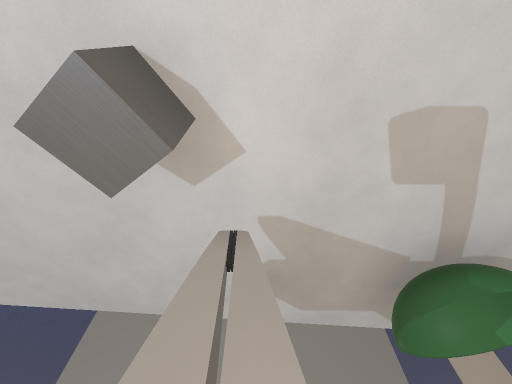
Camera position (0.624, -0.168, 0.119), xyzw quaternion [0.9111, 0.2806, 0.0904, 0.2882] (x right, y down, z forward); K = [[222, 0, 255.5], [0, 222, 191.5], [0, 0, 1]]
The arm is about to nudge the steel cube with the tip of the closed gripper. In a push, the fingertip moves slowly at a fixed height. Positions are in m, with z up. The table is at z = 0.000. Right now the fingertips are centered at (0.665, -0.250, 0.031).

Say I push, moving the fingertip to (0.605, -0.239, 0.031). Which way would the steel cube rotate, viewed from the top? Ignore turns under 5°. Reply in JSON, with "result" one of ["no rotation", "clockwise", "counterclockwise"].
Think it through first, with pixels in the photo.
The push goes from (234, 234) to (130, 165).
In the photo, it goes mostly left.
The center of mass is at (122, 121). Projected to the push's height, it's at (108, 130).
The push's line passes below the center of mass.
Pushing left, below the center of mass, turns it clockwise.
Answer: {"result": "clockwise"}
